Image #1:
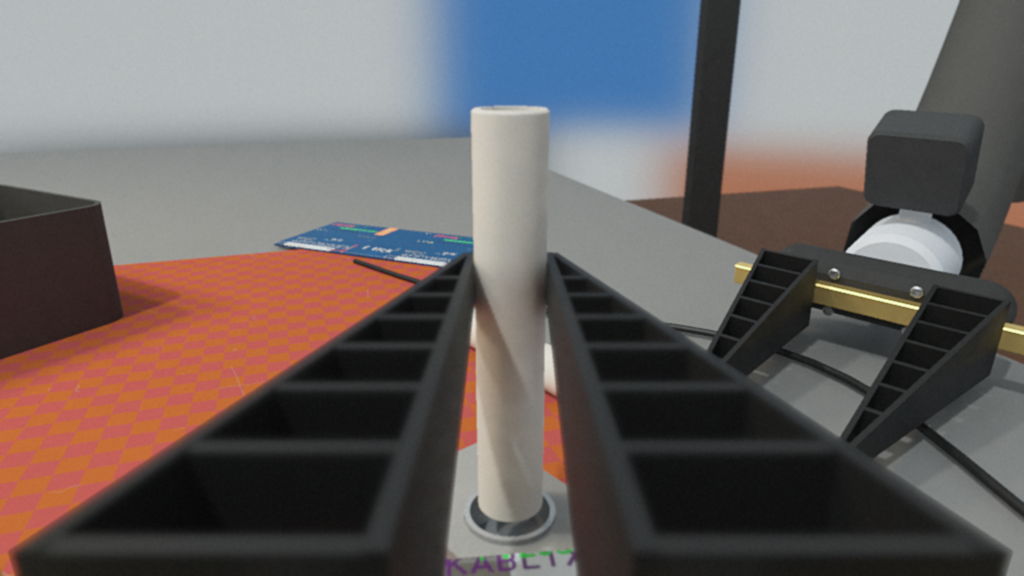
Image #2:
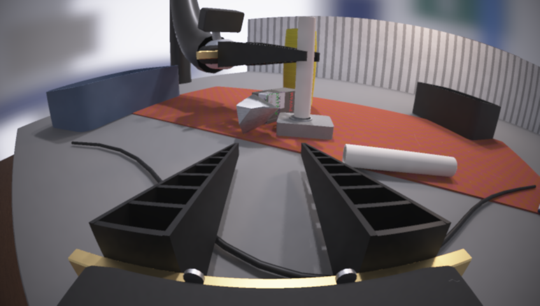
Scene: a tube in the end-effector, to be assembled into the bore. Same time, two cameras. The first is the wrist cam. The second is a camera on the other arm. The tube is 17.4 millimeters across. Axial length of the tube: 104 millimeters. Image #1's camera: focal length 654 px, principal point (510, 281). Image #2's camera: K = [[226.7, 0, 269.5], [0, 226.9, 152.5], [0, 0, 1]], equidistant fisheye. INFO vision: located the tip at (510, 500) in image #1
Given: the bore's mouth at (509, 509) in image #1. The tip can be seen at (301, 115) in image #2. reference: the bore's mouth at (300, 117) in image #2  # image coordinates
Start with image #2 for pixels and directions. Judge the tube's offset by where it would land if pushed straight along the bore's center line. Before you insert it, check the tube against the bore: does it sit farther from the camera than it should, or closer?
Closer

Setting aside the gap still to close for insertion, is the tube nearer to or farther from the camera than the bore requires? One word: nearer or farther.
nearer

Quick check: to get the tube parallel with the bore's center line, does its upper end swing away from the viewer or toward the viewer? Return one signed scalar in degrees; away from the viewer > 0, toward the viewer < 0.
0

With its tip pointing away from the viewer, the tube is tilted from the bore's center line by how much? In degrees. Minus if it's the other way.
0

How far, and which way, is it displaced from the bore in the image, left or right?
1.0 mm right

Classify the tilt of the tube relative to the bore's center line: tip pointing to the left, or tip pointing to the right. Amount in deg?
0°

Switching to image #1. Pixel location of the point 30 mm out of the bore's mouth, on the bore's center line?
(509, 411)

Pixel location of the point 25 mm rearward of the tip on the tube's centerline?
(510, 420)

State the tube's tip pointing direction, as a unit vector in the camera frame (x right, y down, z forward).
[0.00, 0.95, 0.32]

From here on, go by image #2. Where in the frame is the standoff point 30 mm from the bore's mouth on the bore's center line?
(302, 89)

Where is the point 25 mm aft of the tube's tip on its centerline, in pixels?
(303, 92)

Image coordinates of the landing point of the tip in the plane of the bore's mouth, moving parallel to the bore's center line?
(301, 117)

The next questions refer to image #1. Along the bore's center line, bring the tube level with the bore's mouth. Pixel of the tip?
(510, 505)

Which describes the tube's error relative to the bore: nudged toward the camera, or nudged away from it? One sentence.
It's nudged away from the camera.
